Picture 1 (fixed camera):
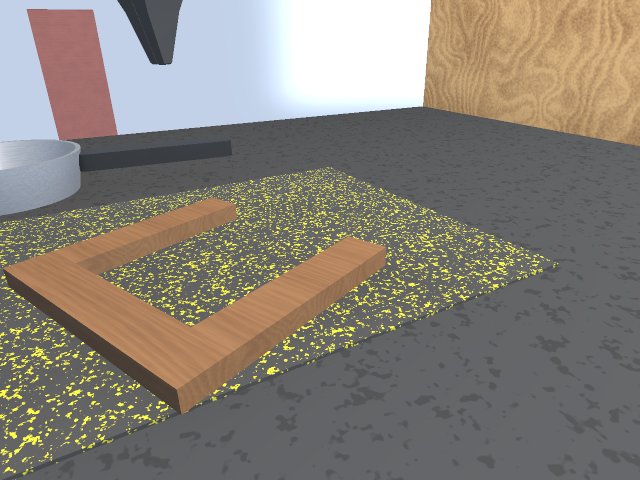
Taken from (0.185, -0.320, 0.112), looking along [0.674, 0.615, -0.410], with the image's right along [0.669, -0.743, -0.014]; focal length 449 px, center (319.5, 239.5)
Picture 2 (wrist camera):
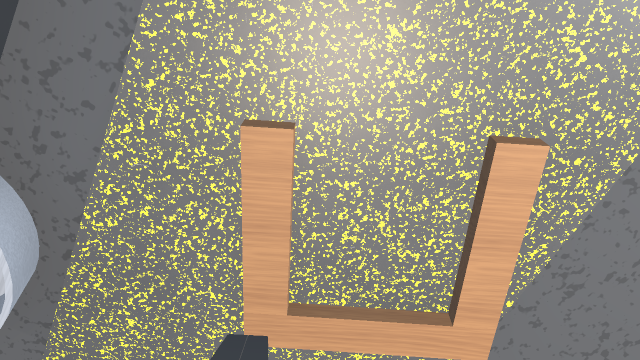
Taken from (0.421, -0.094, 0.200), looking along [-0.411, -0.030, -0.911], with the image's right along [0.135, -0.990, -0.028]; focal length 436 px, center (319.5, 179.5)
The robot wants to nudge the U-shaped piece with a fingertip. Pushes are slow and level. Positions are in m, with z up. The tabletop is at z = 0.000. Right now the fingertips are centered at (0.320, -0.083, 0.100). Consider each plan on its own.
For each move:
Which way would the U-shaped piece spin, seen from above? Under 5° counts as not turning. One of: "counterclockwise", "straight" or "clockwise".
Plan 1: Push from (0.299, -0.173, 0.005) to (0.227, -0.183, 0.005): clockwise
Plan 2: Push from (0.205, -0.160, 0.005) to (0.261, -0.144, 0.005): straight
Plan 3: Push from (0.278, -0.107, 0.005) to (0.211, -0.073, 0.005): counterclockwise
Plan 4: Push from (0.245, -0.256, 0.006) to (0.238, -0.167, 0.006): clockwise
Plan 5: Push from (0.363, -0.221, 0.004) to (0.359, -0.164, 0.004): counterclockwise
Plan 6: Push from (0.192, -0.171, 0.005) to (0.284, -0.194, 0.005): counterclockwise
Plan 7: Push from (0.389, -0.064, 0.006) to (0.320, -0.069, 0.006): counterclockwise
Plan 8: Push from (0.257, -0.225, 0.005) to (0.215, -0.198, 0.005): clockwise
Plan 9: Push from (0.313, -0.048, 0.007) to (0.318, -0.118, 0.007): clockwise
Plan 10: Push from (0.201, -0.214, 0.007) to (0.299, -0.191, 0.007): counterclockwise
